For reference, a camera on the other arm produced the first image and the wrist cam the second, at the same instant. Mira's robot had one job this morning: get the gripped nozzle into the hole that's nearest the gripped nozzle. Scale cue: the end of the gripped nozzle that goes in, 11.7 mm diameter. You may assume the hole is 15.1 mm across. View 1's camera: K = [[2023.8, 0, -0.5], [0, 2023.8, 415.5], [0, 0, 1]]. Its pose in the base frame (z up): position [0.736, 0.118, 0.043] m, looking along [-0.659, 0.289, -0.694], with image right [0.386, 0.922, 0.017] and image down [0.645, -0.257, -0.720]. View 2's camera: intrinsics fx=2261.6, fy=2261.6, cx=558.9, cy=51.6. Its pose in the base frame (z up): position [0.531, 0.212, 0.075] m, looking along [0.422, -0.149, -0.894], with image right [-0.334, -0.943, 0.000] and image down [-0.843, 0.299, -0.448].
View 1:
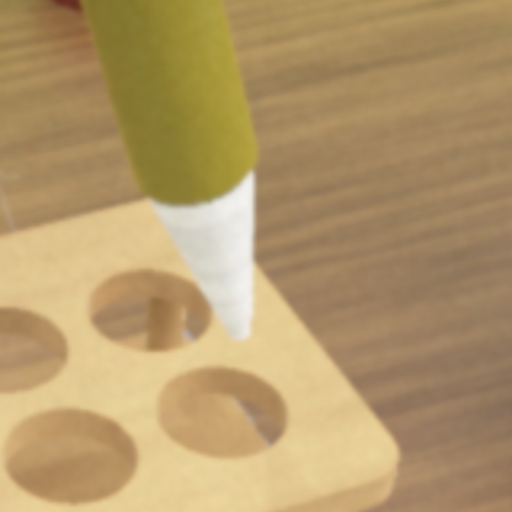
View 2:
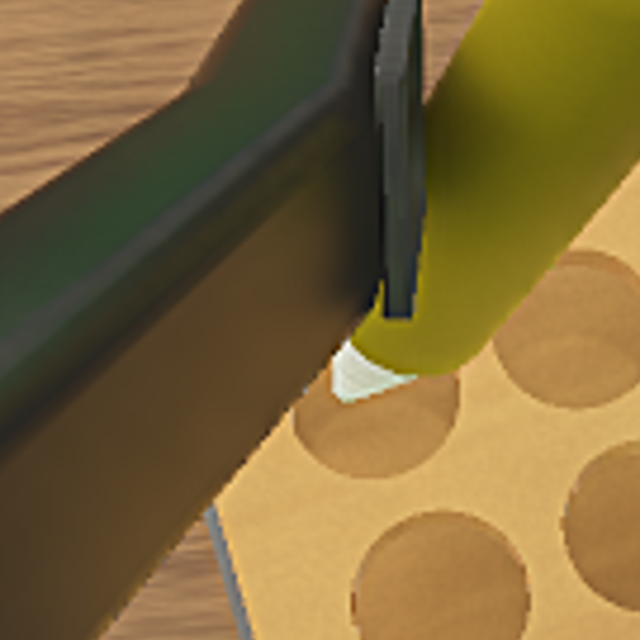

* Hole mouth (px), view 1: (222, 411)
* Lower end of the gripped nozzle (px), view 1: (239, 332)
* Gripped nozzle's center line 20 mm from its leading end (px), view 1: (202, 194)
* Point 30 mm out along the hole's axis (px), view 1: (249, 200)
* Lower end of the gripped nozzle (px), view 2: (348, 387)
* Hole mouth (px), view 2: (374, 395)
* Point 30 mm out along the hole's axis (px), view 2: (345, 271)
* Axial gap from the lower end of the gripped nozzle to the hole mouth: 9.7 mm
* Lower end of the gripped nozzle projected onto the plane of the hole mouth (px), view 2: (357, 422)
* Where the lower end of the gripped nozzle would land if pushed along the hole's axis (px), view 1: (231, 396)

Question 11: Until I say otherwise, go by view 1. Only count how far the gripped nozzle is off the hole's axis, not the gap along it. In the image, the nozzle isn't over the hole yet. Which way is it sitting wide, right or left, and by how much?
Right, 0.8 mm

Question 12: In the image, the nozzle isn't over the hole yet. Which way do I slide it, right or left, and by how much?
Left, 0.8 mm

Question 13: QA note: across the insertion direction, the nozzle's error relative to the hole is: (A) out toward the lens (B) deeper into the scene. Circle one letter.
B

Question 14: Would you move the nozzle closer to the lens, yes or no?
Yes

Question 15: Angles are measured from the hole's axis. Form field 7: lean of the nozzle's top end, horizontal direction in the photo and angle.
Left, 16°

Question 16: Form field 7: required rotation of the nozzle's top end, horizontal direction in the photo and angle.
Right, 16°

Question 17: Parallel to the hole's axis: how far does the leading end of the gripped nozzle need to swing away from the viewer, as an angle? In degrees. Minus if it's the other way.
-3

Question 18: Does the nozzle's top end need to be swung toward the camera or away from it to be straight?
The top end needs to be swung away from the camera.

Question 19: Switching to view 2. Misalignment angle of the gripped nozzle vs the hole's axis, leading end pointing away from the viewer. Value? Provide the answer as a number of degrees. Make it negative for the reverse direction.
5

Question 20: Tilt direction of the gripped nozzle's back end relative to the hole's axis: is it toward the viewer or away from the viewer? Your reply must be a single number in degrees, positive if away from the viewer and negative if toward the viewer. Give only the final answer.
-5
